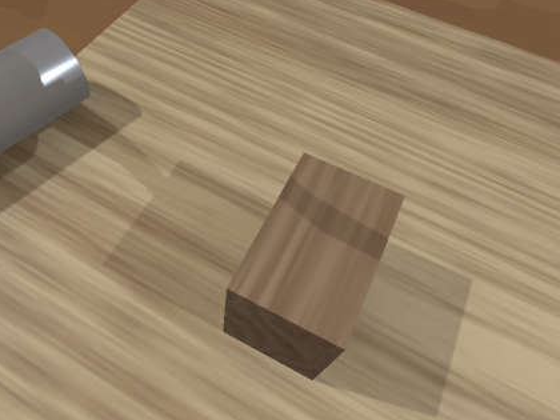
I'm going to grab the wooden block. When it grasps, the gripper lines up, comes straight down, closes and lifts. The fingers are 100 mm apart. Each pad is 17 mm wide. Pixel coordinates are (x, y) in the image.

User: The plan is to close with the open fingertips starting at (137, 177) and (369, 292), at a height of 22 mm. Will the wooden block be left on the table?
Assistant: No.
